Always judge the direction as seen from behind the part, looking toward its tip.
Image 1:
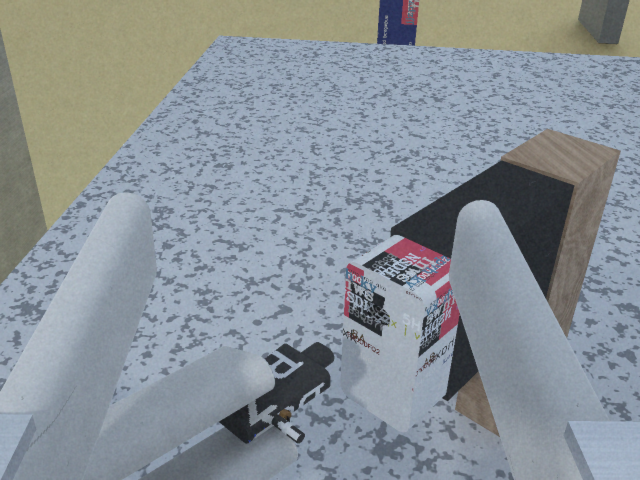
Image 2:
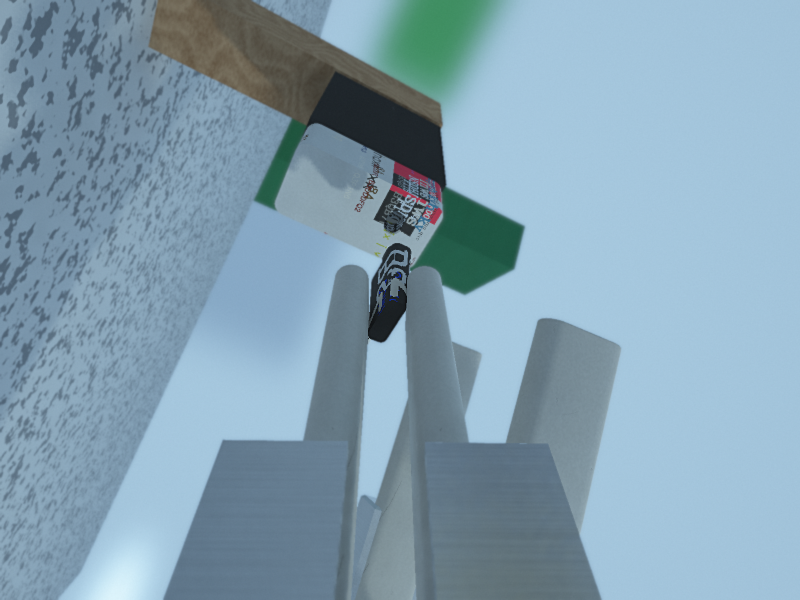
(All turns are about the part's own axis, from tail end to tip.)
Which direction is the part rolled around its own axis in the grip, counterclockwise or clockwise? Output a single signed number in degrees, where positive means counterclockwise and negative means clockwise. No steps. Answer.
-25.1
